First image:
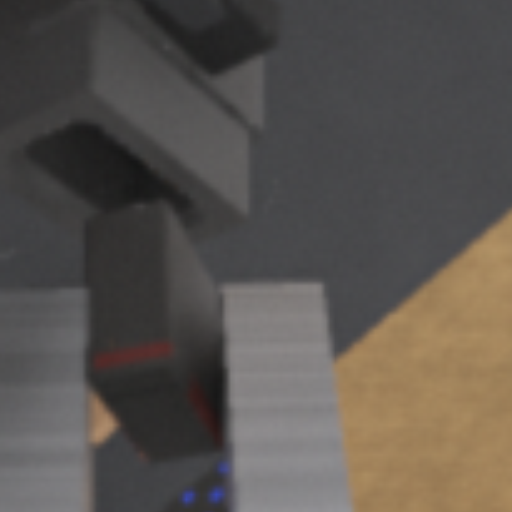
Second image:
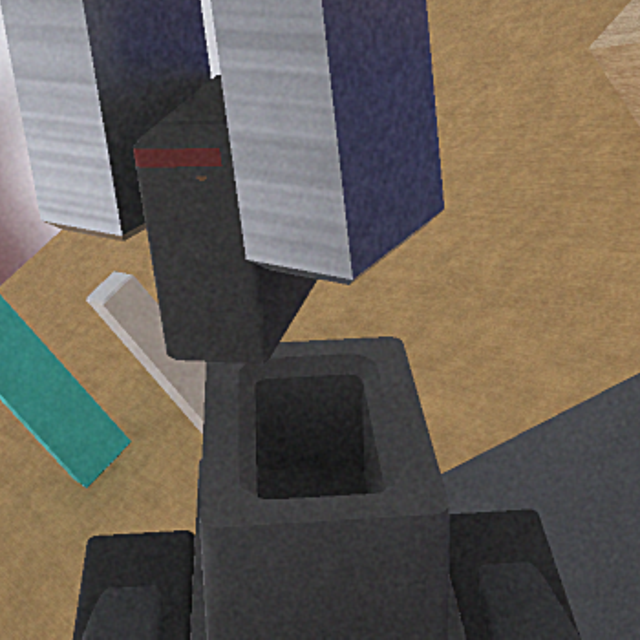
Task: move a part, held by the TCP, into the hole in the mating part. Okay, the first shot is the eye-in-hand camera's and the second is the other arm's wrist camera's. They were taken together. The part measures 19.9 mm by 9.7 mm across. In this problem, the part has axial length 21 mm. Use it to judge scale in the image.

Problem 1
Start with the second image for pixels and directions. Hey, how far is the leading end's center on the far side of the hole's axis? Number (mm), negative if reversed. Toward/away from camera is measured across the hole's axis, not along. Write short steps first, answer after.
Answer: The second image: leading end at (252,312), hole at (313,418)
The first image: leading end at (154,254), hole at (107,188)
Let g be the gap along the axis, d the offset away from the second image's camera, and s the offset to the right in the second image
s ≈ -5.4 mm
In the second image it looks 9.8 mm out along the axis: 0.85 g + 0.52 d + 0.01 s = 9.8
In the first image it looks 6.0 mm across the axis (right is positive): 0.67 d - 0.74 s = 6.0
Solving: g = 9.8 mm, d = 3.0 mm
Answer: 3.0

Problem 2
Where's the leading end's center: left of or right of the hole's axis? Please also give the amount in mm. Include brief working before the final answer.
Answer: Leading end at (252,312), hole at (313,418)
Gap along the axis ≈ 9.7 mm
Pushed straight in, it lands at (256,404)
Its miss has a component of 56.6 px left
Scale that way ≈ 10.53 px/mm
Offset = 56.6 / 10.53 = 5.4 mm
Answer: 5.4 mm left

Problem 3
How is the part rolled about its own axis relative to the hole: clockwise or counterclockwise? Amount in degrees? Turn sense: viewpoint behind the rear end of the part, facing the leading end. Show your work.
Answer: Across its leading end, its midline runs from (212,311) to (294,314)
Matched to the hole, that would run from (209,318) to (296,307)
So it's rolled about 20° clockwise
Answer: 20° clockwise

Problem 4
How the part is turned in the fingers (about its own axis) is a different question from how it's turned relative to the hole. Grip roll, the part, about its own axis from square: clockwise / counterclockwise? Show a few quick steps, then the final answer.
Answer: Across its leading end, its midline runs from (212,311) to (294,314)
Square in the fingers, that would run from (219,305) to (288,320)
So it's rolled about 18° counterclockwise
Answer: counterclockwise
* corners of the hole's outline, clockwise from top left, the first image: (13,160), (84,126), (198,215), (128,243)
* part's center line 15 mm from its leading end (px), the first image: (156,369)
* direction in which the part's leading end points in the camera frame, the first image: [-0.02, -0.71, 0.70]
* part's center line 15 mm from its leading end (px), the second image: (232,163)
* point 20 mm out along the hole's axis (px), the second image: (308,220)
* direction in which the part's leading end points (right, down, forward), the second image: [0.11, 0.95, 0.28]
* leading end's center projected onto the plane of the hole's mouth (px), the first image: (158,185)
